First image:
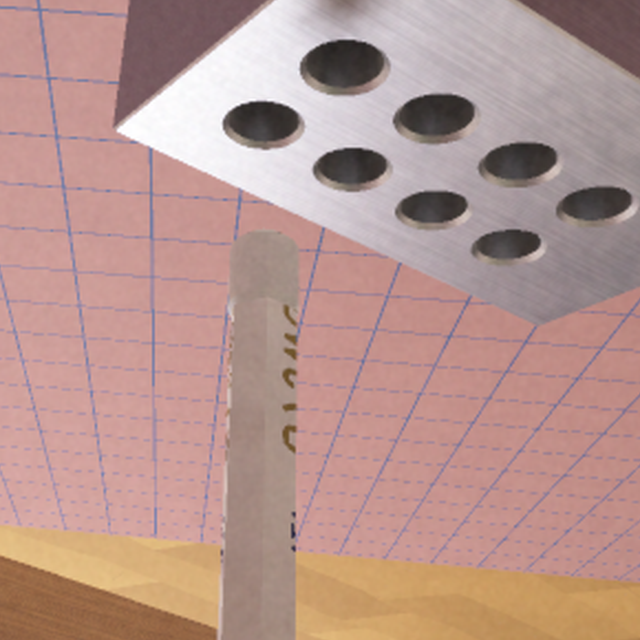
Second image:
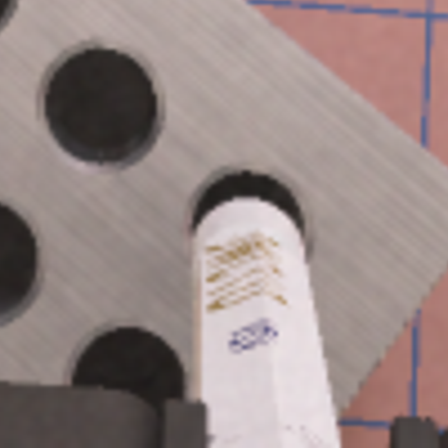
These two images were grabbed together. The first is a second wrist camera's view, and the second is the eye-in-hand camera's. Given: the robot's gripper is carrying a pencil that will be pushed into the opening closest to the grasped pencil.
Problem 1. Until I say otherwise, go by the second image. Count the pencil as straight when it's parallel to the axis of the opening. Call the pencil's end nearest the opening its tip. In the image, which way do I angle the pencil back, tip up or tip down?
Tip down
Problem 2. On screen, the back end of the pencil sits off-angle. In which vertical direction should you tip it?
Up
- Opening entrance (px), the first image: [263, 125]
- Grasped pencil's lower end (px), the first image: [264, 244]
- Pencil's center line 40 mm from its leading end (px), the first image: [256, 608]
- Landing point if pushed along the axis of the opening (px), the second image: [235, 238]
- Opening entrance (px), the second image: [248, 231]
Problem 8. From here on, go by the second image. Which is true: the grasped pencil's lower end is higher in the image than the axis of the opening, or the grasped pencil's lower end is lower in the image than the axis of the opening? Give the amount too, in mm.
Lower, 0.5 mm
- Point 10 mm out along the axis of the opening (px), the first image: [258, 202]
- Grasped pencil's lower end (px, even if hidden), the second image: [247, 254]
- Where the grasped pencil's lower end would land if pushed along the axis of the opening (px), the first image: [271, 123]
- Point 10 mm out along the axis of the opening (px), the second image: [256, 240]
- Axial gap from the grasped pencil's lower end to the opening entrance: 15.5 mm
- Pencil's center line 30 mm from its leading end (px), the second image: [258, 384]
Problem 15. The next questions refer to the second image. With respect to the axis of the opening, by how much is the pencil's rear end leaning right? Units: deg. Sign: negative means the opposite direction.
-2
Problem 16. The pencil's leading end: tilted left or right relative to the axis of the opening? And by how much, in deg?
Right, 2°
